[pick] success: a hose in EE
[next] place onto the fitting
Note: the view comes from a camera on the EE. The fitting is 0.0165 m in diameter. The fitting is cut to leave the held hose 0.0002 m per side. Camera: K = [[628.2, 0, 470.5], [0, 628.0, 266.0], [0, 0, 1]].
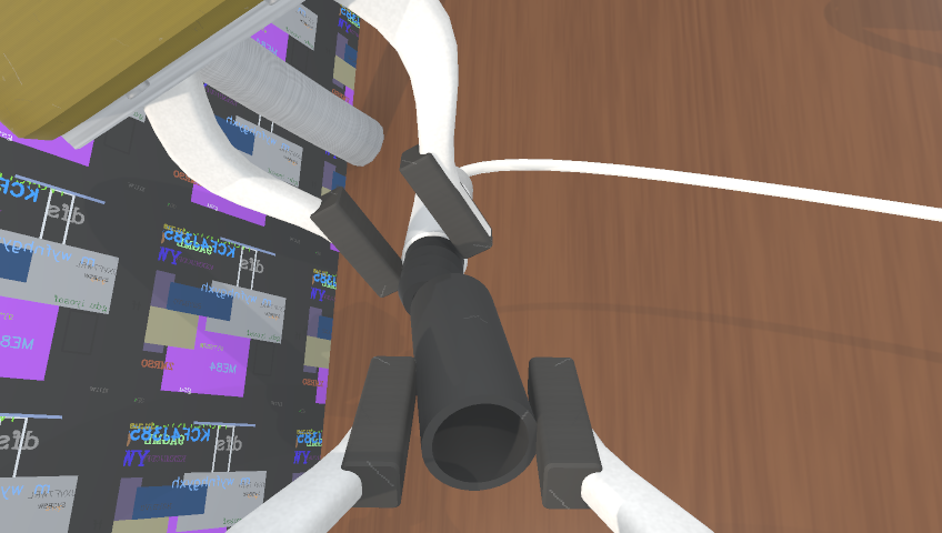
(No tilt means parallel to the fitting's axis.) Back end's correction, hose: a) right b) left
b

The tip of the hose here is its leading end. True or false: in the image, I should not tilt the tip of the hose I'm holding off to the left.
True

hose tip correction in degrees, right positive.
8

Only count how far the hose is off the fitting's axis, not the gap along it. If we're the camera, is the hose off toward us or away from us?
toward us

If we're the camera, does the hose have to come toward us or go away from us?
away from us

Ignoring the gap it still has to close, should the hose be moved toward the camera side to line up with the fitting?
No

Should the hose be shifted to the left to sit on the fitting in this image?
Yes

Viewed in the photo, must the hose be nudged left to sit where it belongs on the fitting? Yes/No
Yes

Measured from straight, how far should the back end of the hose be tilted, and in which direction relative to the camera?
11°, away from the camera

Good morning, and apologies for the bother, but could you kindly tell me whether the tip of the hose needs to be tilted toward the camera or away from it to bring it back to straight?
Toward

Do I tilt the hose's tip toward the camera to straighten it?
Yes.
